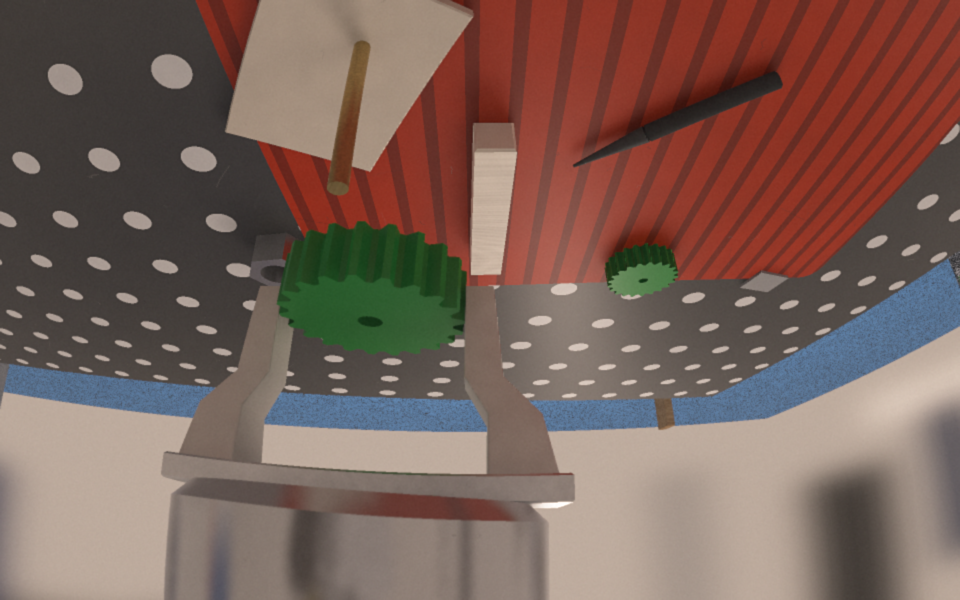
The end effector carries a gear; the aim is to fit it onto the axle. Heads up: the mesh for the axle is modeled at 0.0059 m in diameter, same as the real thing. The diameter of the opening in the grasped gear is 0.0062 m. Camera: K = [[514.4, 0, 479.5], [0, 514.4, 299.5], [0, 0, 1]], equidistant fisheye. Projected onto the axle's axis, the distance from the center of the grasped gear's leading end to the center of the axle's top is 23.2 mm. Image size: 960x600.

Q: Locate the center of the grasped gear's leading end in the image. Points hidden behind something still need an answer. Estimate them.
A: (376, 273)
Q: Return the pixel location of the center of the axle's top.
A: (337, 188)
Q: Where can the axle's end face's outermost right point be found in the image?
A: (348, 189)
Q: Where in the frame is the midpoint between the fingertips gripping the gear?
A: (375, 296)
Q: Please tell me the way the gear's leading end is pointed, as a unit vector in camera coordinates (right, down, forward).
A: [0.02, -0.89, 0.45]
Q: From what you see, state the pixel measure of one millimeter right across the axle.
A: 3.7
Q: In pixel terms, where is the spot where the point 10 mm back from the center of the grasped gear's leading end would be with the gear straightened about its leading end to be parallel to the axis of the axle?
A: (374, 310)
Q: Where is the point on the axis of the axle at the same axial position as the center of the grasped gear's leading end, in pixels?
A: (328, 264)
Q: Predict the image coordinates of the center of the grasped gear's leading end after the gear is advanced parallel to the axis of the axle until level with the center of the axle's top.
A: (381, 198)
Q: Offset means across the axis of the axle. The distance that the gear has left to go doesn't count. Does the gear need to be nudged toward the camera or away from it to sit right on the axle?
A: Toward it
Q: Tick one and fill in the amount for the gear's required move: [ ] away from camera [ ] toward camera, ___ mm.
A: Toward camera, 2.6 mm
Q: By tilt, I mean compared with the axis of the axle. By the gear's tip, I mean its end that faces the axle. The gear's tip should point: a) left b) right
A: a
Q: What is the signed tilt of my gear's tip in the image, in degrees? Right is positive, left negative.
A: 4°
